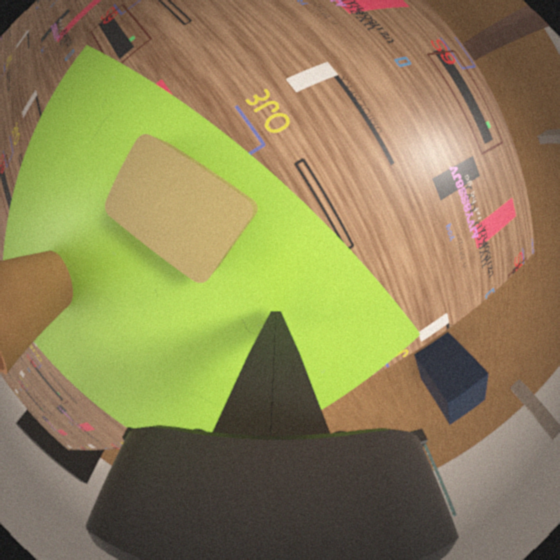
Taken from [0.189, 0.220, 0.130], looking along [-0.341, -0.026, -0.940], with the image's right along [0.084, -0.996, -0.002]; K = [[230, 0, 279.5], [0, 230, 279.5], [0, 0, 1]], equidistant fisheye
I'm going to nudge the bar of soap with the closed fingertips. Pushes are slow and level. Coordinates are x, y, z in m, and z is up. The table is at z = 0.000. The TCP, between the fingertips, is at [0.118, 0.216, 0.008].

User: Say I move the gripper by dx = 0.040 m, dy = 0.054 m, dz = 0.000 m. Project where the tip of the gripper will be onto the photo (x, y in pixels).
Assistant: [188, 251]

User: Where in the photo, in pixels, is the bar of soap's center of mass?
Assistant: [177, 205]

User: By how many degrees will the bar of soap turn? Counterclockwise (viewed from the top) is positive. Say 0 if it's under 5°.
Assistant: -15
